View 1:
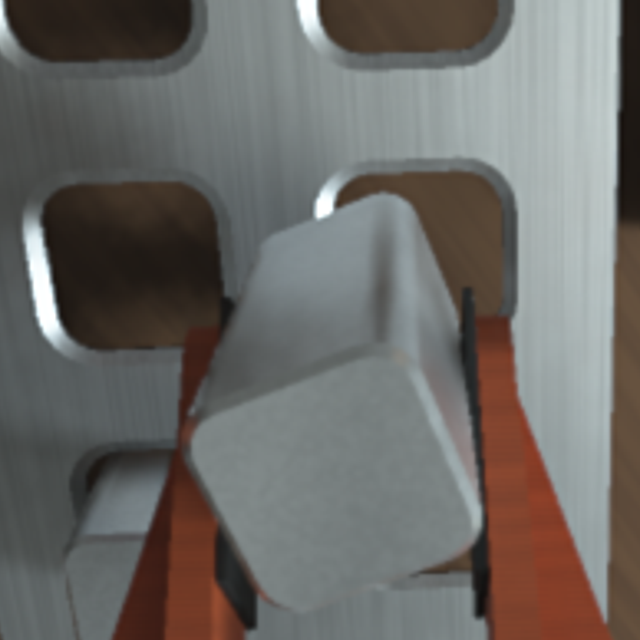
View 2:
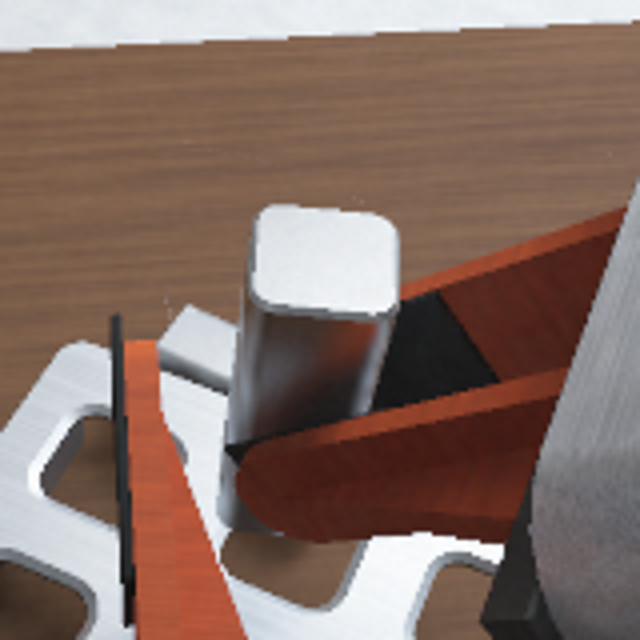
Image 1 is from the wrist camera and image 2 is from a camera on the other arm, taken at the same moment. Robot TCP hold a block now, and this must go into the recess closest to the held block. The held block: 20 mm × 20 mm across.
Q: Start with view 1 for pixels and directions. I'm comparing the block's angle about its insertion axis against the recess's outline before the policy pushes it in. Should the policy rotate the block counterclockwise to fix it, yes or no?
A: No.
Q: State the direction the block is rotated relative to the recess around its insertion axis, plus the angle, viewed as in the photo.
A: counterclockwise, 20°
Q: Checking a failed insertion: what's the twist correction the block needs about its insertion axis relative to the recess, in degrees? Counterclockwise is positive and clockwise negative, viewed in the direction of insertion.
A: -20°
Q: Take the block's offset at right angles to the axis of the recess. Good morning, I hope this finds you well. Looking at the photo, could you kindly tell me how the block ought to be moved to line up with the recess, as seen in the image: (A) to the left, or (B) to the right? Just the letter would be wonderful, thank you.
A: B
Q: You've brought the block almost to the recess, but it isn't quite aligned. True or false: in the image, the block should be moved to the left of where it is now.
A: False
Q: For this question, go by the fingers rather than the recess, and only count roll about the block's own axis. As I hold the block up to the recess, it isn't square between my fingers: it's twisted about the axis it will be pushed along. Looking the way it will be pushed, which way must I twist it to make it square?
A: Clockwise
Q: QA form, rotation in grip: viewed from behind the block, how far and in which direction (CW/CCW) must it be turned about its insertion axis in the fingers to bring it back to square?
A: 20° CW
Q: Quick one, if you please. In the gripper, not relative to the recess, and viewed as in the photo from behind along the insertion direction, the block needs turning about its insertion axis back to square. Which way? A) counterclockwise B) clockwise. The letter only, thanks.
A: B
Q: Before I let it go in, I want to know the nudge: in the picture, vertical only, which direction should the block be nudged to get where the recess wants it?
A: Down
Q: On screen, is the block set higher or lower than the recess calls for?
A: higher
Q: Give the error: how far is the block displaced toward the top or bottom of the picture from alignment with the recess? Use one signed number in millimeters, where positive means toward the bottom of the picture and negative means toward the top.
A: -3.3 mm
